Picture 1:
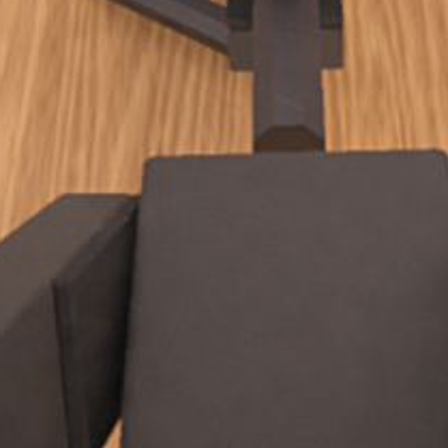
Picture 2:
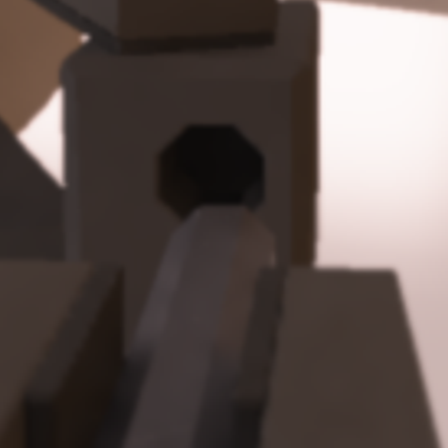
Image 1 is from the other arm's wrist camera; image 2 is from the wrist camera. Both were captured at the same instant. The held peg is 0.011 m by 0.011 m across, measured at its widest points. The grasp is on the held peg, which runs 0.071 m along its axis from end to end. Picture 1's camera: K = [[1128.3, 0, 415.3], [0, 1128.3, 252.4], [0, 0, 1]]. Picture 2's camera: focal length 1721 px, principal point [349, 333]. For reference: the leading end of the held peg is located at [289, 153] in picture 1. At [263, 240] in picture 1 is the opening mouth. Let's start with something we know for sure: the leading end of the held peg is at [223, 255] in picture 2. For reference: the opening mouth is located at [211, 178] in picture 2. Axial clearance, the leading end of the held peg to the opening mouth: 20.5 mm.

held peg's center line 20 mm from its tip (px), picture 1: [287, 70]
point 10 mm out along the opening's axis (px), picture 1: [262, 188]
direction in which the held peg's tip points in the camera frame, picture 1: [0.09, 0.73, -0.68]
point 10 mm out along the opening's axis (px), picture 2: [204, 196]
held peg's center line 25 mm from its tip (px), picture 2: [206, 326]
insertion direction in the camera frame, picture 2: [0.00, -0.30, 0.96]
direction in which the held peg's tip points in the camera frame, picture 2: [0.00, -0.31, 0.95]
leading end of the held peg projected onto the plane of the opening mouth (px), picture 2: [236, 211]
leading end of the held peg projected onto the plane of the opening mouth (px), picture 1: [293, 253]

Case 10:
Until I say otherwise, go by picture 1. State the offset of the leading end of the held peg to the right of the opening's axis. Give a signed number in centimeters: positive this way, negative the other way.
0.40

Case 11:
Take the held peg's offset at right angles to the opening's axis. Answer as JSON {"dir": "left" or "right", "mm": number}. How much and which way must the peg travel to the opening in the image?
{"dir": "left", "mm": 4.0}

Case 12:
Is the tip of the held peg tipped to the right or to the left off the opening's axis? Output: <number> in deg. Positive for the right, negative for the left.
-1

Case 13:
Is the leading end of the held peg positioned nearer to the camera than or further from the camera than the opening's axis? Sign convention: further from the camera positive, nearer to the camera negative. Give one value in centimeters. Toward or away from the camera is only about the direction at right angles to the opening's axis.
0.29

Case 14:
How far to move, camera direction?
2.9 mm toward the camera.

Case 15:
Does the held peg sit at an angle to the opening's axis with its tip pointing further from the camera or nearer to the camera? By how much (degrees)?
0 degrees

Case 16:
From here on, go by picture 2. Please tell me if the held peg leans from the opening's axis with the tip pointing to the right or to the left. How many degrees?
0 degrees
